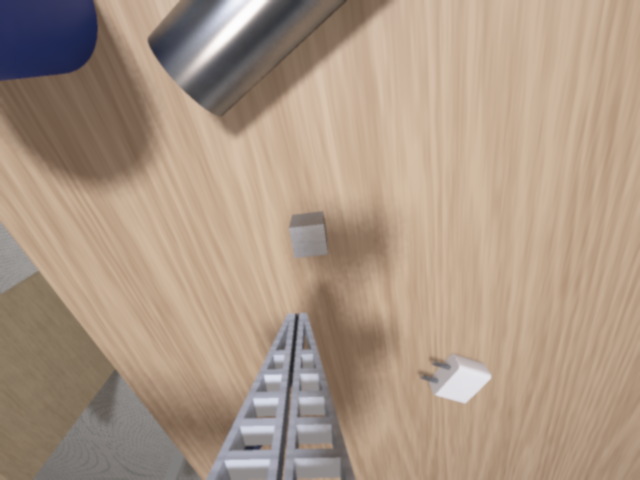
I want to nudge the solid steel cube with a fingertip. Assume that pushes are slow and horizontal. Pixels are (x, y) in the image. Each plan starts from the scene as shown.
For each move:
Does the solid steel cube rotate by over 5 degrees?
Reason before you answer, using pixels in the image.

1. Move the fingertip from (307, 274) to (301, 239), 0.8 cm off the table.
Center of mass: (309, 234)
Looking along the push, its line passes 0.6 cm left of the center of mass.
Pushing on the left turns it clockwise.
Answer: Yes.

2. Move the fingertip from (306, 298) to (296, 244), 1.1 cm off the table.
Center of mass: (309, 234)
Looking along the push, its line passes 0.9 cm left of the center of mass.
Pushing on the left turns it clockwise.
Answer: Yes.

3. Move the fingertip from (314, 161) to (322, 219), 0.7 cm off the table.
Center of mass: (309, 234)
Looking along the push, its line passes 0.9 cm left of the center of mass.
Pushing on the left turns it clockwise.
Answer: Yes.

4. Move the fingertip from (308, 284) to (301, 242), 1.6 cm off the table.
Center of mass: (309, 234)
Looking along the push, its line passes 0.6 cm left of the center of mass.
Pushing on the left turns it clockwise.
Answer: Yes.
